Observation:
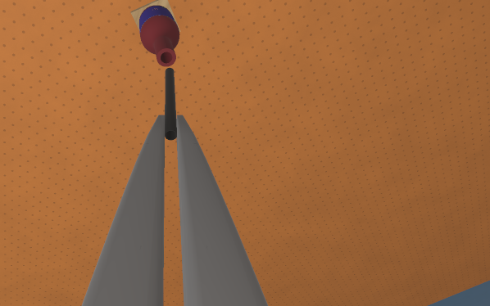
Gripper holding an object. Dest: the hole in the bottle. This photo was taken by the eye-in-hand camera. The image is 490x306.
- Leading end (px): [169, 71]
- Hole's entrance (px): [166, 57]
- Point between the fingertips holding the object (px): [170, 122]
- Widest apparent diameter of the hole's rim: 12 px
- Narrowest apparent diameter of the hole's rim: 11 px
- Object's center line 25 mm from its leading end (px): [169, 88]
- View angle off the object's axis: 25°
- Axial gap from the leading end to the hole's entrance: 8.6 mm
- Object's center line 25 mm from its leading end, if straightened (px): [173, 87]
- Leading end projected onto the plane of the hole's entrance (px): [168, 67]
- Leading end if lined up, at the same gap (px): [167, 62]
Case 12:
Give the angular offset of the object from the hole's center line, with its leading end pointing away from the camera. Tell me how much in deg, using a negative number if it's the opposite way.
-1
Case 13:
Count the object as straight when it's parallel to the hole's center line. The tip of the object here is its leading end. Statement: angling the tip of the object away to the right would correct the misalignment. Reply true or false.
false
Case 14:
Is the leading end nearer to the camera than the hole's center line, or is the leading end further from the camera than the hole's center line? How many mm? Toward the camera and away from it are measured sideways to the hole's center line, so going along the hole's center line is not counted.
Further, 7.3 mm
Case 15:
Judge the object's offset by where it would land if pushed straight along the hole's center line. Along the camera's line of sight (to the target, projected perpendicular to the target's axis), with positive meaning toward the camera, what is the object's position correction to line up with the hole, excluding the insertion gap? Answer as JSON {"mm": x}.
{"mm": 7.3}
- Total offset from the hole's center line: 7.3 mm
